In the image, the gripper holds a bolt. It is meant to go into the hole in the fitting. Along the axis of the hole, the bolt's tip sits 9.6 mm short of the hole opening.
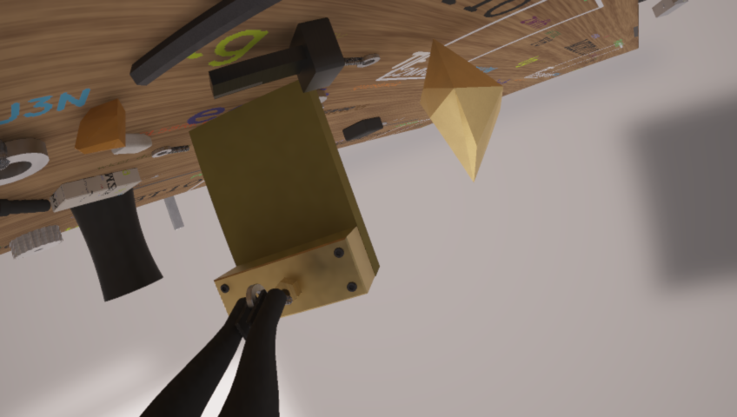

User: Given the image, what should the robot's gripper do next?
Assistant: Tilt the bolt's back end 11.5° right and 18.4° down in the image, pivoting on its tip. Shift the bolt 5.2 mm left and 0.8 mm down in the image. Then guide it straight in.
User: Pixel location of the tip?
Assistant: (288, 300)
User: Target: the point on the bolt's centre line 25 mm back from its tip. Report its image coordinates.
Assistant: (255, 300)
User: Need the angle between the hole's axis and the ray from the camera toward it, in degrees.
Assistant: 27.6°
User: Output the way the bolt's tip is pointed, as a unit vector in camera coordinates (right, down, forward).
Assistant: [0.32, 0.19, 0.93]
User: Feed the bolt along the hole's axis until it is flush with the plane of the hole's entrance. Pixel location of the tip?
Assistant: (295, 293)
